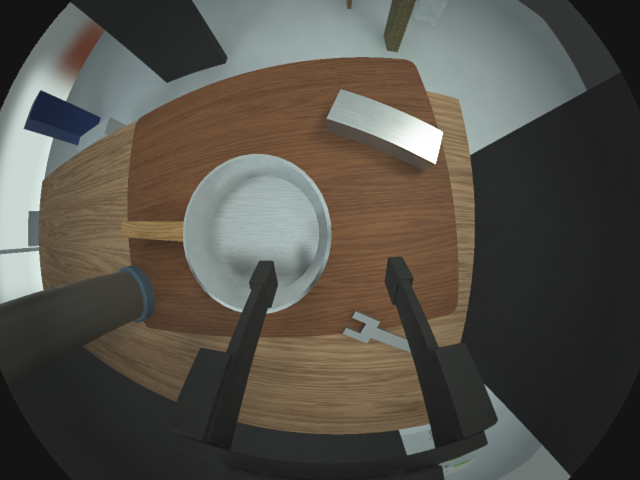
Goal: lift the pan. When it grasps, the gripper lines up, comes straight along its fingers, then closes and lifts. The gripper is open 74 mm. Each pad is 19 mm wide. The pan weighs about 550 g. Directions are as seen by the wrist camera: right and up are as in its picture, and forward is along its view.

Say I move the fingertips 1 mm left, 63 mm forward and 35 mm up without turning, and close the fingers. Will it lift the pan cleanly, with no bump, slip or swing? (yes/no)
no

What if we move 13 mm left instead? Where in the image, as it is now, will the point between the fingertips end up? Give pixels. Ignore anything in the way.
[310, 272]

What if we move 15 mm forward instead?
[330, 269]

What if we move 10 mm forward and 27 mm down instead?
[329, 307]

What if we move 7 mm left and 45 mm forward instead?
[320, 264]

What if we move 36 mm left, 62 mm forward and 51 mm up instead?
[290, 209]

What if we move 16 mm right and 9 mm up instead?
[356, 258]

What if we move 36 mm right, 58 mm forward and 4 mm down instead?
[365, 266]

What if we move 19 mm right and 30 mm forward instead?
[352, 266]
